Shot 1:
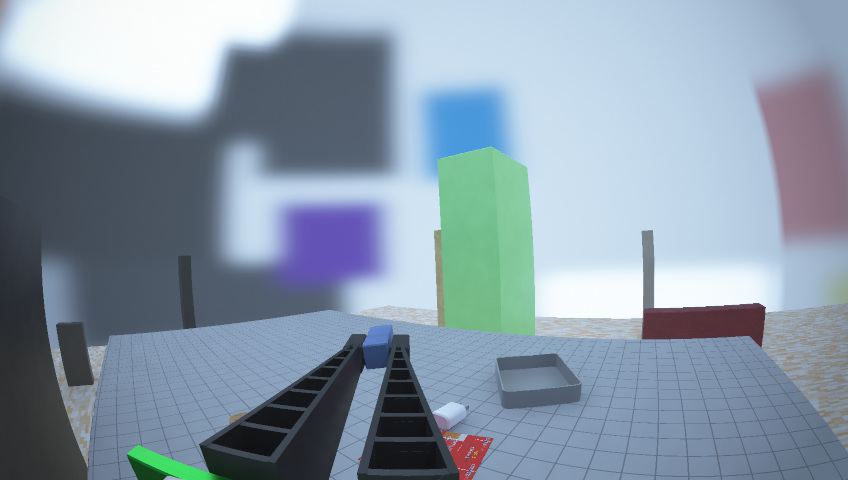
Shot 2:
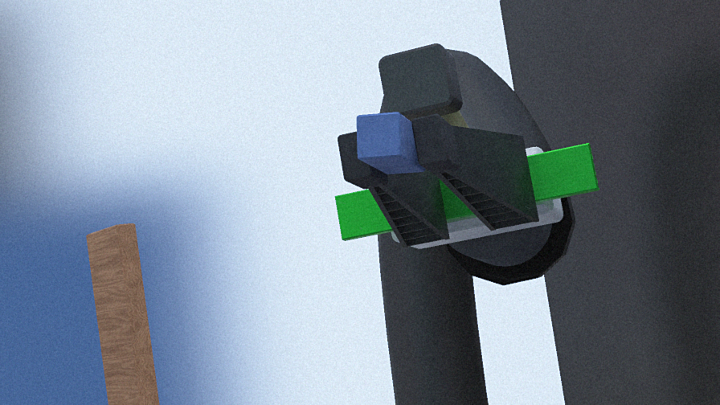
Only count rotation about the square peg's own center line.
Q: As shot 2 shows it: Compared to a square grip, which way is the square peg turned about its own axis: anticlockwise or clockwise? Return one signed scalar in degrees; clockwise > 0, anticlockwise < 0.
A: 8
